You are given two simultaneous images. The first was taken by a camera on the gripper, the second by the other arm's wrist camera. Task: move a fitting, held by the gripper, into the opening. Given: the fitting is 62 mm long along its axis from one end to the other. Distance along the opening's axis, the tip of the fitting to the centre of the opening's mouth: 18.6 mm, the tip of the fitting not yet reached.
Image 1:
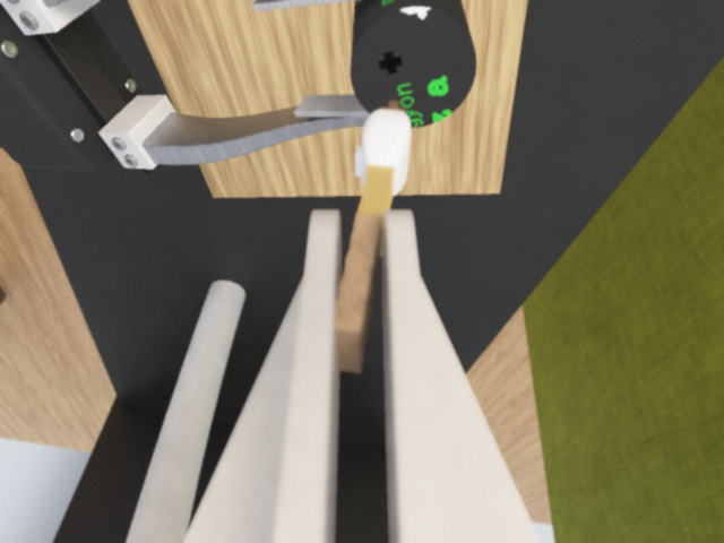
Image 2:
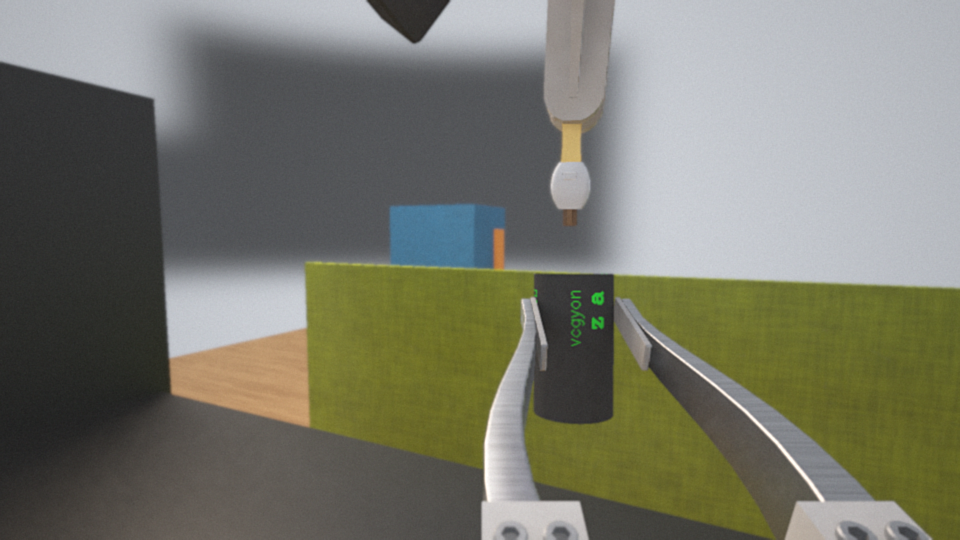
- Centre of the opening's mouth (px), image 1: (390, 63)
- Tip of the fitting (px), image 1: (393, 110)
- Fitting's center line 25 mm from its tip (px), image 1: (379, 184)
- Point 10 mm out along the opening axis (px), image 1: (391, 84)
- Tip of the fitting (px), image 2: (569, 225)
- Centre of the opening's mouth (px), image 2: (565, 273)
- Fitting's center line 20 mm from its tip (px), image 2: (570, 172)
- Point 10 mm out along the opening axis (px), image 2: (565, 247)
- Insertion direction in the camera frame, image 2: [0.00, 1.00, 0.02]
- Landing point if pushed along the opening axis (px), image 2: (569, 273)
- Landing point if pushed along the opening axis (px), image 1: (392, 69)
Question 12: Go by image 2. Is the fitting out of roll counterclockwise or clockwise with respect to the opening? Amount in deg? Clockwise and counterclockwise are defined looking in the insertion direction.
14 deg clockwise
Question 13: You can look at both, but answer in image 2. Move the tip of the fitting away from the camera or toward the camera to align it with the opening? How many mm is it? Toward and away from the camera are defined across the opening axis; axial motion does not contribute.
0 mm
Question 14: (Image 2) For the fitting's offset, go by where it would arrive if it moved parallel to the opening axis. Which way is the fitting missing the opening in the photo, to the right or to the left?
It's missing it to the right.
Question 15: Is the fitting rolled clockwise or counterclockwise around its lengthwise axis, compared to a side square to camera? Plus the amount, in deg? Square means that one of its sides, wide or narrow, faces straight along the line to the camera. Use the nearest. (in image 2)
Unclear from this view: probably between 18 deg clockwise and 17 deg counterclockwise. I'd look again from closer, or from another side.
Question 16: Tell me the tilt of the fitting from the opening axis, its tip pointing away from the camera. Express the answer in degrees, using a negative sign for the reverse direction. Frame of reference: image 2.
8
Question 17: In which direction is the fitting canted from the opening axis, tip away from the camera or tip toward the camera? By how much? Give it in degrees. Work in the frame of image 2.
8 deg away
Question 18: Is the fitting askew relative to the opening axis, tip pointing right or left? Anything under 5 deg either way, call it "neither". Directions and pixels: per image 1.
Right
